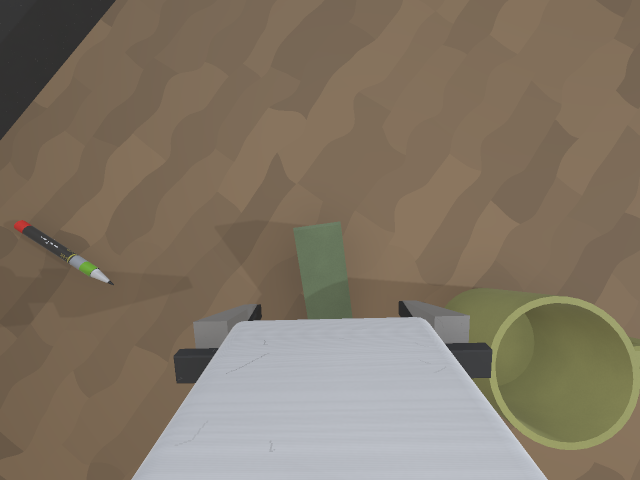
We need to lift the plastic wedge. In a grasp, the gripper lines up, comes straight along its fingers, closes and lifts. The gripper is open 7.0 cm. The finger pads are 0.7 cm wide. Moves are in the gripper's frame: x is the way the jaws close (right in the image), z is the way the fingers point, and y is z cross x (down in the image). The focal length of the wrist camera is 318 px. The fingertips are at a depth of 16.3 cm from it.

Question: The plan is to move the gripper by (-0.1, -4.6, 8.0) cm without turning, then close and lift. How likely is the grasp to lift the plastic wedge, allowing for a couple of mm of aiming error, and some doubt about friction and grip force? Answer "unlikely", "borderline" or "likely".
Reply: borderline

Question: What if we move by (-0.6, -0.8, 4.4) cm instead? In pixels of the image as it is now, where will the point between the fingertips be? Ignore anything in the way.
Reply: (319, 271)

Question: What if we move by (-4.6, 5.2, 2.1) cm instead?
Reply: (255, 379)
